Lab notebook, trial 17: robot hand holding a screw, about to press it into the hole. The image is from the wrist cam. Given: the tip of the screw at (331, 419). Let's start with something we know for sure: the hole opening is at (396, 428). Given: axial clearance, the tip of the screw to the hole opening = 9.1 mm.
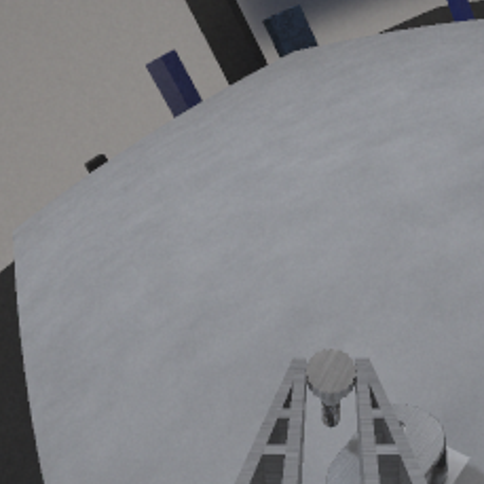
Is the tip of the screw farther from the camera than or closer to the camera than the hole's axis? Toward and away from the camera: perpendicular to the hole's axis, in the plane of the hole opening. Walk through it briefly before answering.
Tip at (331, 419), hole at (396, 428)
Gap along the axis ≈ 9.1 mm
Pushed straight in, it lands at (336, 433)
Its miss has a component of 12.5 px farther from the camera
Scale that way ≈ 2.38 px/mm
Offset = 12.5 / 2.38 = 5.3 mm
So: farther
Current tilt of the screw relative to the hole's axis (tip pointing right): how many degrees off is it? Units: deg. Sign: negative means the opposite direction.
-9
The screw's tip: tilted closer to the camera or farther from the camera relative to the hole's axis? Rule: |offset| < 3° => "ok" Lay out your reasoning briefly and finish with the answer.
If it were straight, the screw would be seen about 36° from end-on
It's seen about 23° from end-on
Its rear end leans 36 - 23 = 13° closer to the camera, so its tip points farther from the camera
So: farther
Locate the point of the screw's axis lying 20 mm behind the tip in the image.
(331, 394)
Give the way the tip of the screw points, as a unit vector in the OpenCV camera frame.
[0.00, 0.50, 0.87]
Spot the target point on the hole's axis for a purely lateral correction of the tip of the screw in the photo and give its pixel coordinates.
(393, 413)
